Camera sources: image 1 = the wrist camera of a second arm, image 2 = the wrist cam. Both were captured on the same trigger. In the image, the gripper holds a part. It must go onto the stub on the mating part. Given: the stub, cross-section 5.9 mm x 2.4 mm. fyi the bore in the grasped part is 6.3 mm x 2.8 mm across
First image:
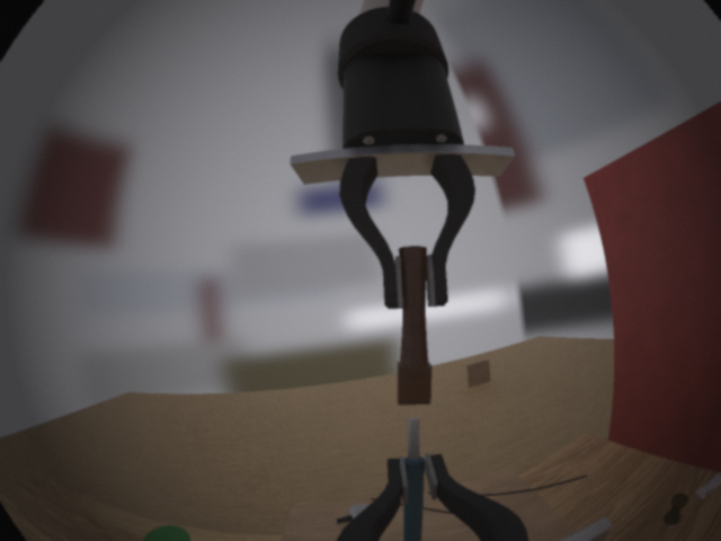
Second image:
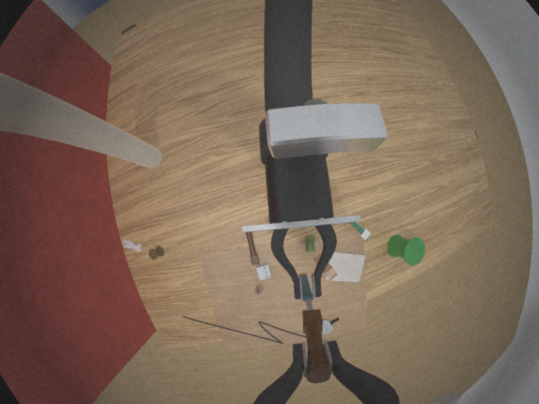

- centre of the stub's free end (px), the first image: [413, 418]
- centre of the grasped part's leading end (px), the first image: [413, 401]
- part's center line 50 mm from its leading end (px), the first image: [413, 295]
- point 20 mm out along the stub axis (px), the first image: [412, 379]
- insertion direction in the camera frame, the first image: [0.05, 0.99, -0.10]
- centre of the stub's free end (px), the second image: [310, 310]
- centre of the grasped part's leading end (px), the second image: [311, 315]
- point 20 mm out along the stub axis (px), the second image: [312, 321]
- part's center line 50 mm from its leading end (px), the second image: [316, 352]
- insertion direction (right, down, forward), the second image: [0.04, -0.02, 1.00]
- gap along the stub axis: 9.3 mm
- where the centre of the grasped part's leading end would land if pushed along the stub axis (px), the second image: [310, 310]
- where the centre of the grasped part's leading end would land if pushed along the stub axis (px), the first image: [413, 418]
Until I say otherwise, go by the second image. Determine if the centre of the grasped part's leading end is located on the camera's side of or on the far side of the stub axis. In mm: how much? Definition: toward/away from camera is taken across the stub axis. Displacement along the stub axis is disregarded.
far side, 0.2 mm
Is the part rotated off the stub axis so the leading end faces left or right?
right
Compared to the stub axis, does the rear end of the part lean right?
no
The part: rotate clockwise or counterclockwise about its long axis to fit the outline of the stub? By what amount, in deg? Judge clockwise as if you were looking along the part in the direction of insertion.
0 degrees
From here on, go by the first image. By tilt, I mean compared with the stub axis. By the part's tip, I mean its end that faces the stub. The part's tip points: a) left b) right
a
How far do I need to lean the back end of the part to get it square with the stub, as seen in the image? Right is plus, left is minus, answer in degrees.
-2°
